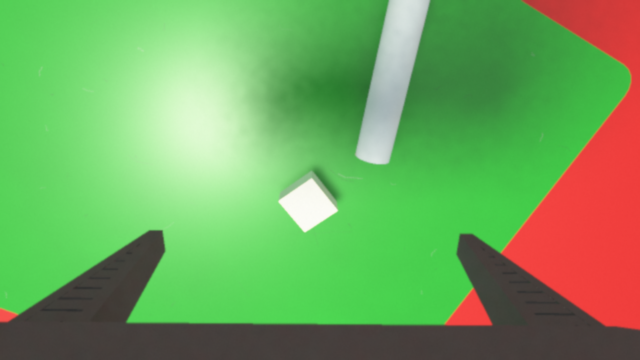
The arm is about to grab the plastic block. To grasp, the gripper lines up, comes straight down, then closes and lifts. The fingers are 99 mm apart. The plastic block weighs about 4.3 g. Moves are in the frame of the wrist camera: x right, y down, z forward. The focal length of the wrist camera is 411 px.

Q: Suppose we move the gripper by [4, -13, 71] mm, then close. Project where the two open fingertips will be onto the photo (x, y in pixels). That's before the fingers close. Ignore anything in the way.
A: [225, 193] and [419, 196]

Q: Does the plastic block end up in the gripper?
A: Yes

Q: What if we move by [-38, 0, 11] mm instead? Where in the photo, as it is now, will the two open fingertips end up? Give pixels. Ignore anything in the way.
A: [69, 236] and [343, 239]

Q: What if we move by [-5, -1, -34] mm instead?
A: [94, 258] and [484, 262]
